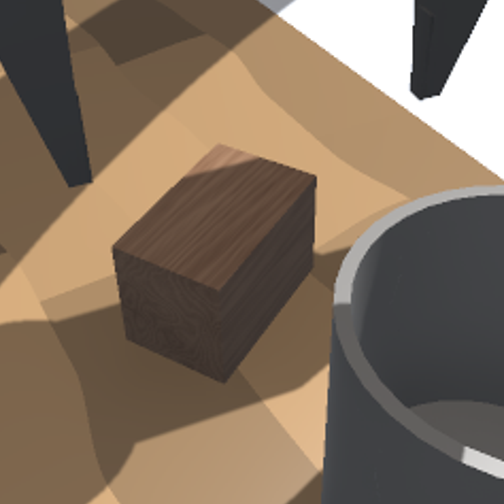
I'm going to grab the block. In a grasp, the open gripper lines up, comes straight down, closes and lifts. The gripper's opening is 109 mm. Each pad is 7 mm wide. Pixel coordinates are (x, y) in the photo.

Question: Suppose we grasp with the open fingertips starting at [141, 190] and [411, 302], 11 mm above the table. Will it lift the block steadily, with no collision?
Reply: Yes.
